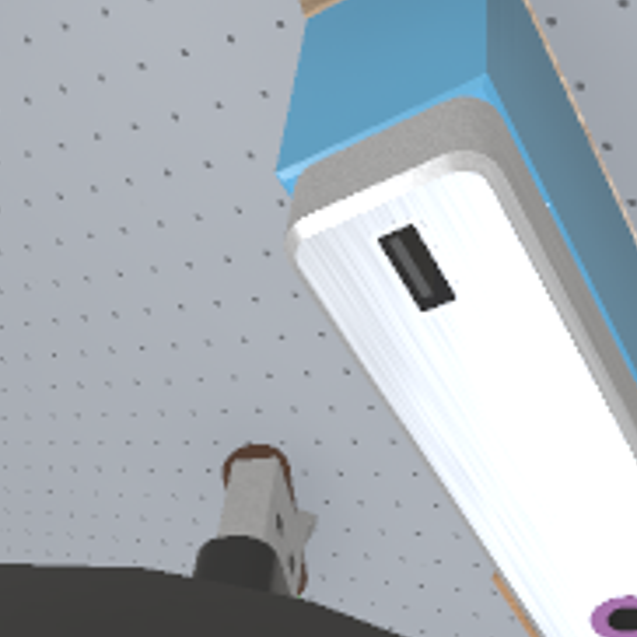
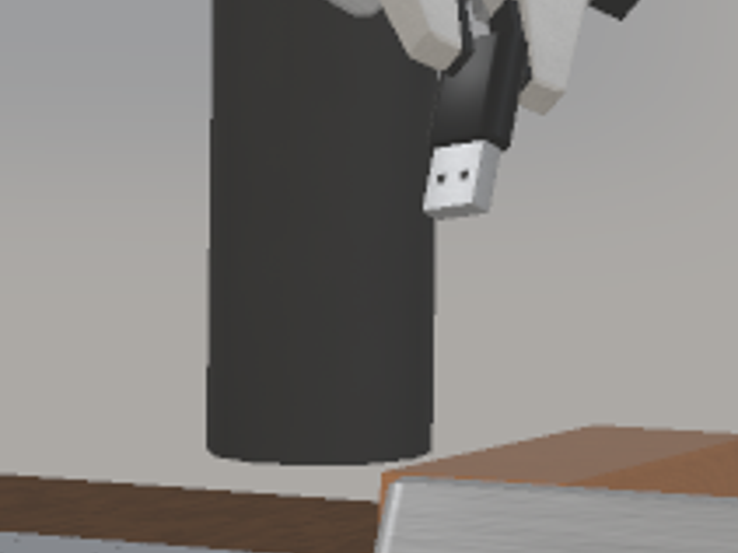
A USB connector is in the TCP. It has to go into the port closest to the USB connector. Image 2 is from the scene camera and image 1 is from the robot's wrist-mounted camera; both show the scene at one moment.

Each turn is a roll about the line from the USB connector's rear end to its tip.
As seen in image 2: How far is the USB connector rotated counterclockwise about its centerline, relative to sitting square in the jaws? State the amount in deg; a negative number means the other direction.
-16.1
